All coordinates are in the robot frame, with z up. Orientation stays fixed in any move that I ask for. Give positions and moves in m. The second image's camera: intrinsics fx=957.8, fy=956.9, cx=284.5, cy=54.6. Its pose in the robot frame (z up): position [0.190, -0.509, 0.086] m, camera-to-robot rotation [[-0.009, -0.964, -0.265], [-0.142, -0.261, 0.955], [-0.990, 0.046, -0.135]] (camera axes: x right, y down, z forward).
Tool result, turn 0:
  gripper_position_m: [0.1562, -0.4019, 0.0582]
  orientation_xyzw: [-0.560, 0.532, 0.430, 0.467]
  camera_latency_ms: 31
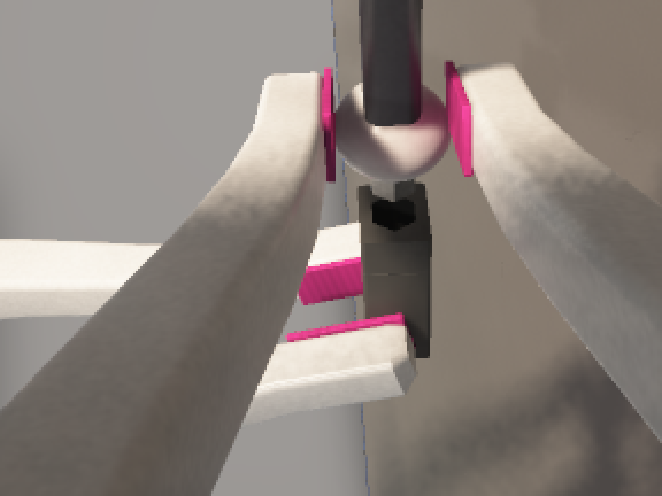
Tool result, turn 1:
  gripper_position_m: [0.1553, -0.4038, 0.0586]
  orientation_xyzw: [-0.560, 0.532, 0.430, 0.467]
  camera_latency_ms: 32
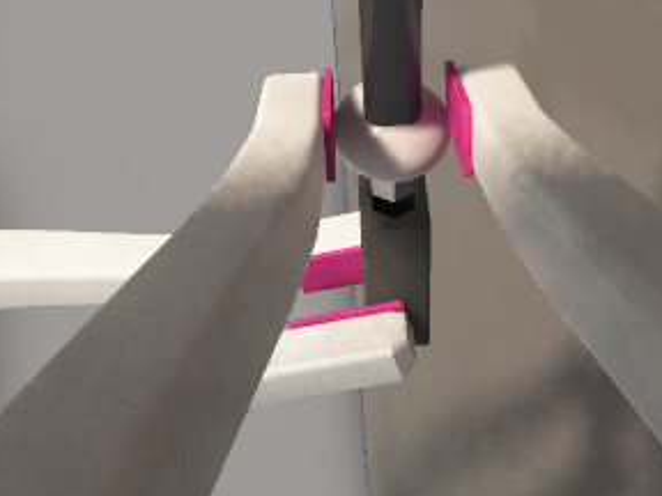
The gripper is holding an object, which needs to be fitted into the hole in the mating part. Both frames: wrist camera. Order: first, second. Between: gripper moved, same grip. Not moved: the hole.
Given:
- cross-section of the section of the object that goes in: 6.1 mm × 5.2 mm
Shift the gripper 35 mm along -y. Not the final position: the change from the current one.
[0.0000, -0.0350, 0.0000]
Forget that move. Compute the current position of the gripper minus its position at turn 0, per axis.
[-0.0009, -0.0019, 0.0004]
